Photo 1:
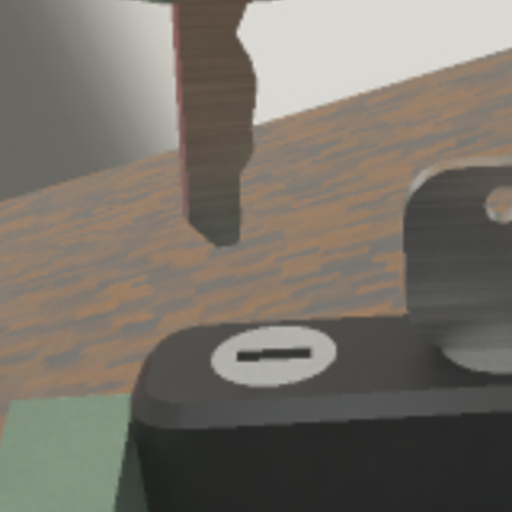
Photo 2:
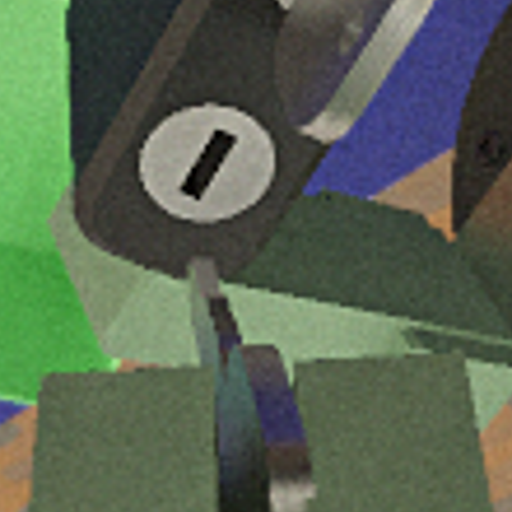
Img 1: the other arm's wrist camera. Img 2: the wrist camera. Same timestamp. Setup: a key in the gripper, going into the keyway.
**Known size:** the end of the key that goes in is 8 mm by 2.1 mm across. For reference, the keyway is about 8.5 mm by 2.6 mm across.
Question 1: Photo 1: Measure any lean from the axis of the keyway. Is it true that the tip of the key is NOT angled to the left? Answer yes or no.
no

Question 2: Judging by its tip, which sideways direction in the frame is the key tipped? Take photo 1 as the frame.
Left

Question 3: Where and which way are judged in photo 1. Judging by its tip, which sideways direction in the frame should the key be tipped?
Right

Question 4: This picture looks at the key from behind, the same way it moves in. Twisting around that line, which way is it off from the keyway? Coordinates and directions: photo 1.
Counterclockwise.

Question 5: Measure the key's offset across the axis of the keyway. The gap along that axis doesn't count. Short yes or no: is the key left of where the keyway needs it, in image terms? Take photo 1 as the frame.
Yes

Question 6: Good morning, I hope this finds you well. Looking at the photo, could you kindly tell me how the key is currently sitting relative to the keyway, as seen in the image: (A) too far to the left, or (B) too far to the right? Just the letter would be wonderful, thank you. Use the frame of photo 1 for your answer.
A
